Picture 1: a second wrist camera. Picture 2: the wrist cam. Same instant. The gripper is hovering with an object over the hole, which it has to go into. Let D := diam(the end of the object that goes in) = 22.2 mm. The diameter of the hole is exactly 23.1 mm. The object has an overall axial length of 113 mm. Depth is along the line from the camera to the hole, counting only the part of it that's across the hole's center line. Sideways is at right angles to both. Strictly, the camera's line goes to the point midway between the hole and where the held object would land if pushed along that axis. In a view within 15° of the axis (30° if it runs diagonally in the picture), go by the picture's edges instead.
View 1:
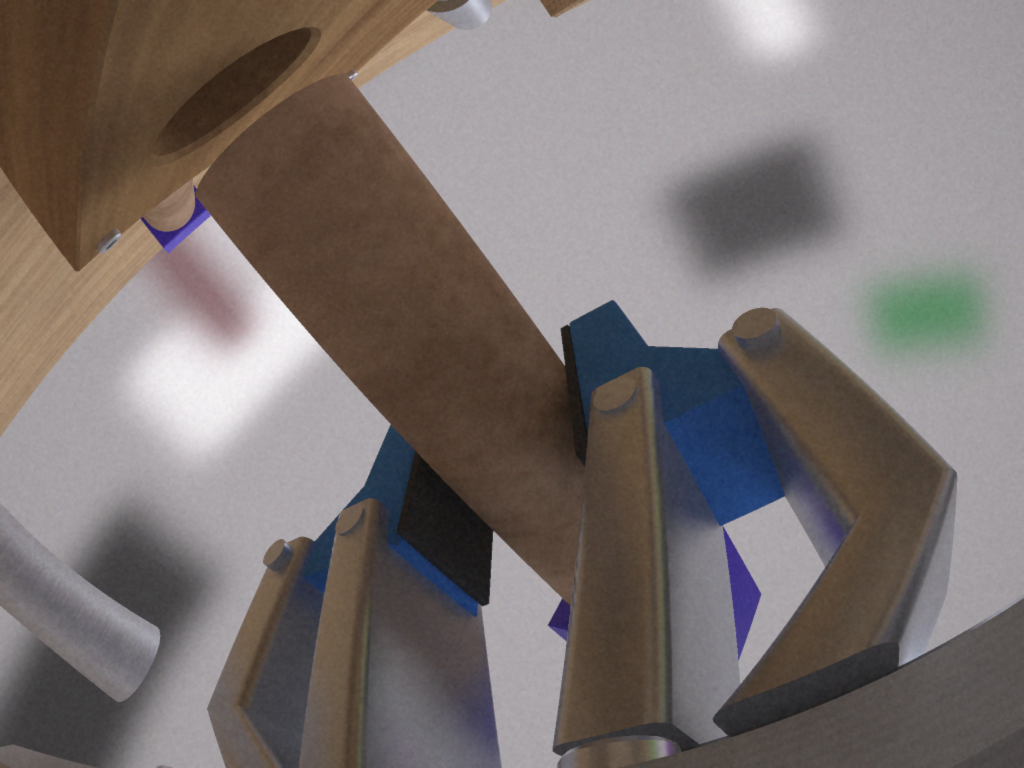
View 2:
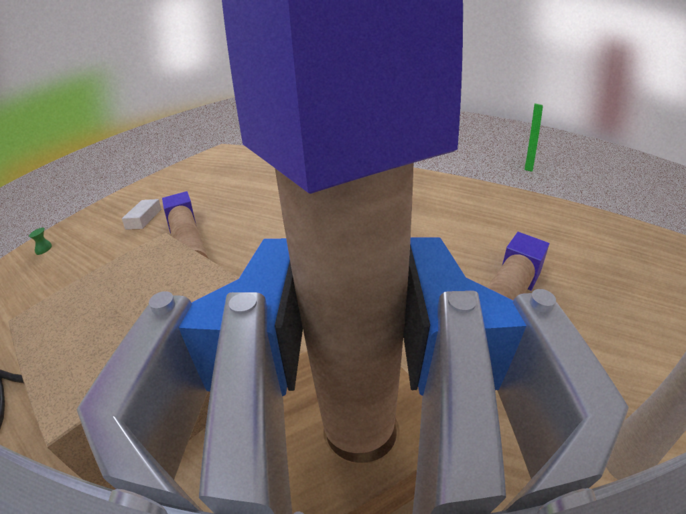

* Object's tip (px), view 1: [272, 136]
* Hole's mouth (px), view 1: [235, 96]
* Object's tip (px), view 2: [358, 421]
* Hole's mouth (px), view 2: [361, 430]
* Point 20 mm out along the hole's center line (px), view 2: [362, 396]
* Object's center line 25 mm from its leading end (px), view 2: [356, 376]
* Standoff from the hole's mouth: 7 mm
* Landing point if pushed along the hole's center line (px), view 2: [358, 432]
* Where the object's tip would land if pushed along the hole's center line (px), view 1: [238, 91]

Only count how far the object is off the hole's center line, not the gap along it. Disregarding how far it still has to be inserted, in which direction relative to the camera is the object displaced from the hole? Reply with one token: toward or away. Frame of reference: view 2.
toward

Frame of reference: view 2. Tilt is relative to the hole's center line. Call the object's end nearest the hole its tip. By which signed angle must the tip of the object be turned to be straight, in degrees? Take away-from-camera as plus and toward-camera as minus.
-3°

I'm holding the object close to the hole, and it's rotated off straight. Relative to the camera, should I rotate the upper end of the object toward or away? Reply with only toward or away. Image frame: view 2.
away

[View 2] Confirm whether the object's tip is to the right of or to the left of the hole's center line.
Left

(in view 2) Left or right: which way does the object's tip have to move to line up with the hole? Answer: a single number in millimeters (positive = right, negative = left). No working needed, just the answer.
1

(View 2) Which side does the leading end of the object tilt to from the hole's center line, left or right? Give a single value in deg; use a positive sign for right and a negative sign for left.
2

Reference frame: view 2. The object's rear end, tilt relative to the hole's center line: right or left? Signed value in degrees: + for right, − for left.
-2

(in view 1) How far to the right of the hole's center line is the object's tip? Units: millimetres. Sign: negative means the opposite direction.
1

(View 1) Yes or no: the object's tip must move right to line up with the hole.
No
